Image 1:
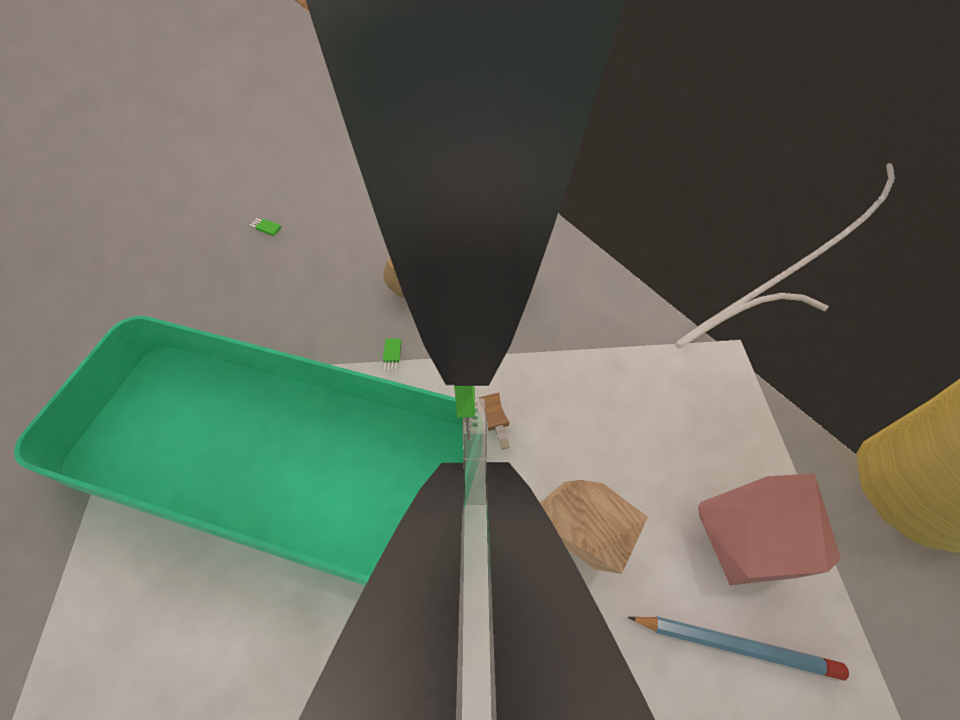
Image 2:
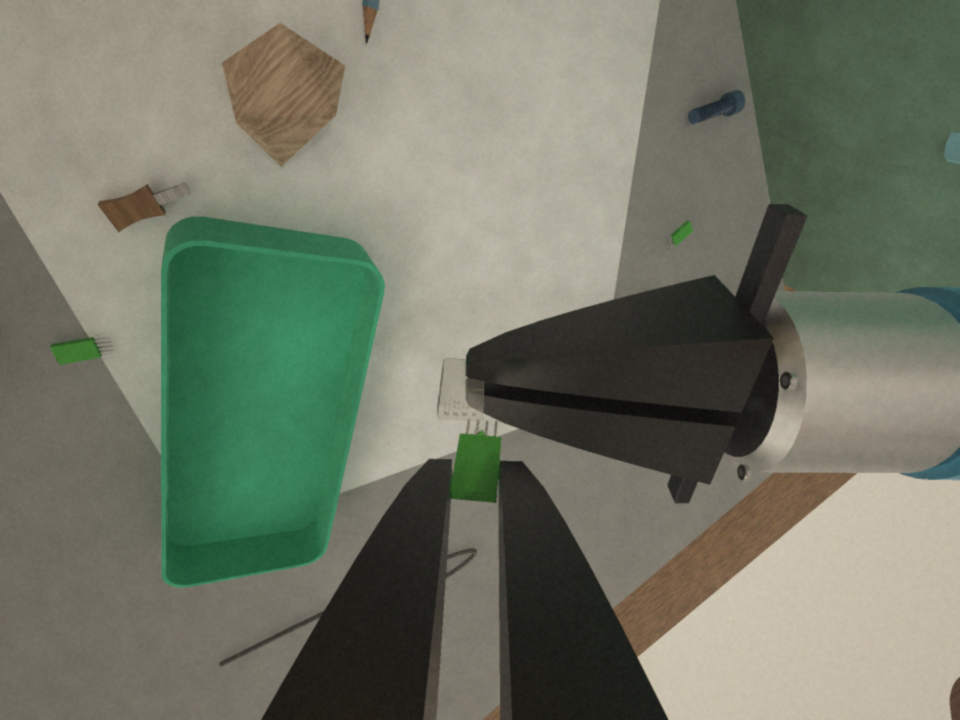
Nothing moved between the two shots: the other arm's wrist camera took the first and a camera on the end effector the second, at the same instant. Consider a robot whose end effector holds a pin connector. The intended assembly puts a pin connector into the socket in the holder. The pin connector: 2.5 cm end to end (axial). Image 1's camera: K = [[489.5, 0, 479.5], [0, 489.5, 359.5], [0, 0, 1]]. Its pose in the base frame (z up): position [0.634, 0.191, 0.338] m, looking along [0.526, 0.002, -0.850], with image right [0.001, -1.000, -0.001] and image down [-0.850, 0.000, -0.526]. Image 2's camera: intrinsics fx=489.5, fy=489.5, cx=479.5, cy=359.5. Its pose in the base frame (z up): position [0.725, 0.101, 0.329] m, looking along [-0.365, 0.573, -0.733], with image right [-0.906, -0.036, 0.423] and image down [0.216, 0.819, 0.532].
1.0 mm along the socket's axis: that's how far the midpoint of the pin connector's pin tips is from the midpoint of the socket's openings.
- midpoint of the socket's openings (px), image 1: (474, 414)
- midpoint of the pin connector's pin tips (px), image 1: (469, 428)
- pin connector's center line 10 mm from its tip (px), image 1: (465, 390)
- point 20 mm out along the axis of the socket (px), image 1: (474, 339)
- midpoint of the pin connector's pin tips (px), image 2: (482, 420)
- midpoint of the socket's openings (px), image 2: (460, 414)
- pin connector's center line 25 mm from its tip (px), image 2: (473, 496)
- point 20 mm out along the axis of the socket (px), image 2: (456, 468)
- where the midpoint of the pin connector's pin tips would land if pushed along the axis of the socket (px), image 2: (482, 418)
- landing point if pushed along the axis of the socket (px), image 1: (469, 432)
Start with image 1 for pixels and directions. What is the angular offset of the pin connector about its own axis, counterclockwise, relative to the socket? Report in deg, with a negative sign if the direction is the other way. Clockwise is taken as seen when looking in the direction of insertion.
0
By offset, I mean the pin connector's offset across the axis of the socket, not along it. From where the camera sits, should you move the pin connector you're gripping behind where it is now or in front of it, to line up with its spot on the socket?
Behind
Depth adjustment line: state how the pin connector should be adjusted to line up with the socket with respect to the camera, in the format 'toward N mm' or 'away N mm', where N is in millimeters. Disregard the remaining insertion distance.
away 6.3 mm
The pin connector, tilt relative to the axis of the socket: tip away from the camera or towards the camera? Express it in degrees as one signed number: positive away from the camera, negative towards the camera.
-4
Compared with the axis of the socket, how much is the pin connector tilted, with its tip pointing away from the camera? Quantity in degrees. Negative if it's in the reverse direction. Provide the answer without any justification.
-4
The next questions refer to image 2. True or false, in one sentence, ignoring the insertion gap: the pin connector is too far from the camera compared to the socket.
True, it is too far from the camera.
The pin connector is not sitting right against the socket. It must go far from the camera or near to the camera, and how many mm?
Near to the camera, by 1.1 mm.
